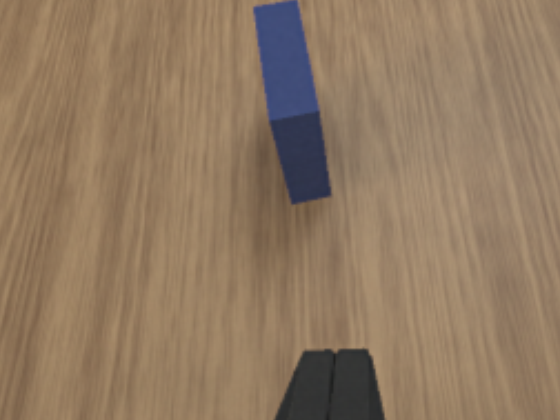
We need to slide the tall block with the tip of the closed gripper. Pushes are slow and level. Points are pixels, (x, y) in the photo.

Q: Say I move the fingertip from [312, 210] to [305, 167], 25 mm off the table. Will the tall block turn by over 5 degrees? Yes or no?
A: No
